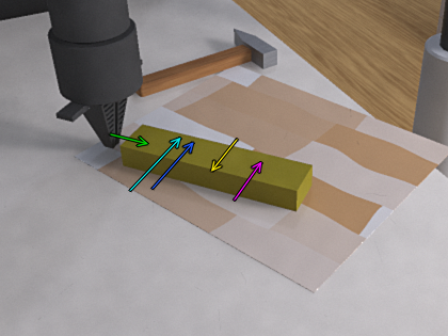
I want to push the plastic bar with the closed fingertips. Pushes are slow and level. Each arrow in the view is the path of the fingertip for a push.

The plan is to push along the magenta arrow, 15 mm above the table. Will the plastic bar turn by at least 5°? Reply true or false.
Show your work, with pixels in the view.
The push goes from (234, 199) to (260, 162).
In the view, it goes mostly up.
The center of mass is at (214, 165).
The push's line passes right of the center of mass.
Pushing up, right of the center of mass, turns it counterclockwise.
Answer: true
